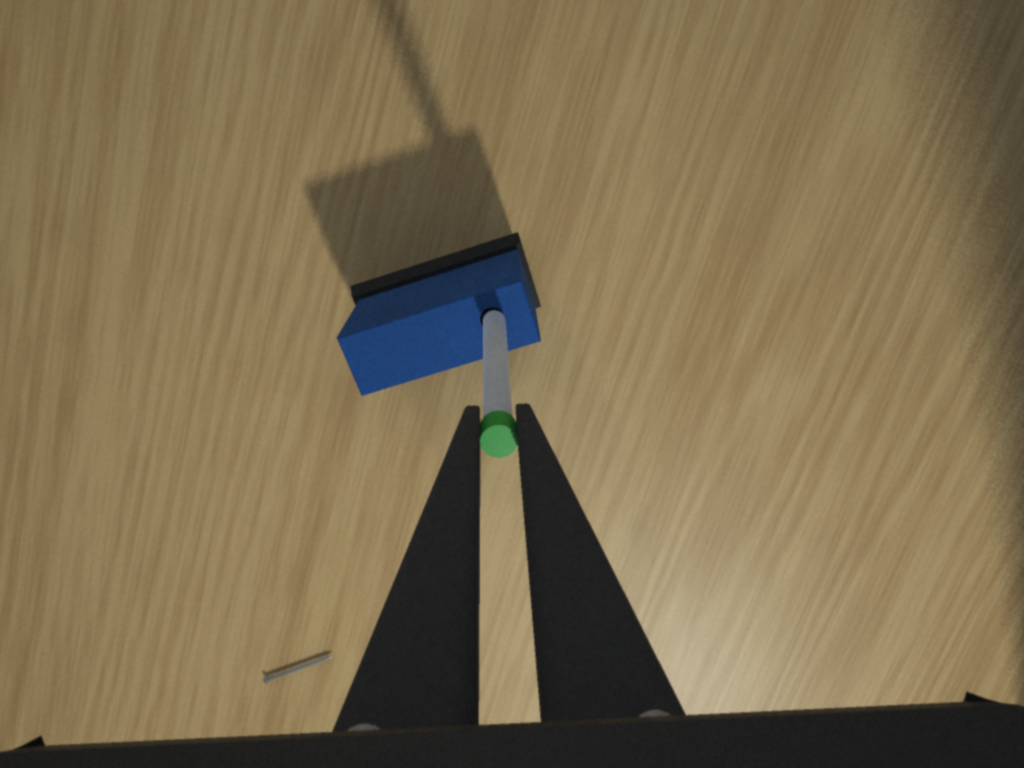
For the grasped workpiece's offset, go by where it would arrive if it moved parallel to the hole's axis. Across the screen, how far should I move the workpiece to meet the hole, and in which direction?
0.7 mm to the left

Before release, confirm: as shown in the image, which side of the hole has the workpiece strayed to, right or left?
Right

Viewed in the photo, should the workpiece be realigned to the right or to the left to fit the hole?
Left

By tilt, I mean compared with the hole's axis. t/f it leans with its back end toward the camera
false

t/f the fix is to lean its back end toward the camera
true

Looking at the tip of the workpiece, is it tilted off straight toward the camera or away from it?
Toward
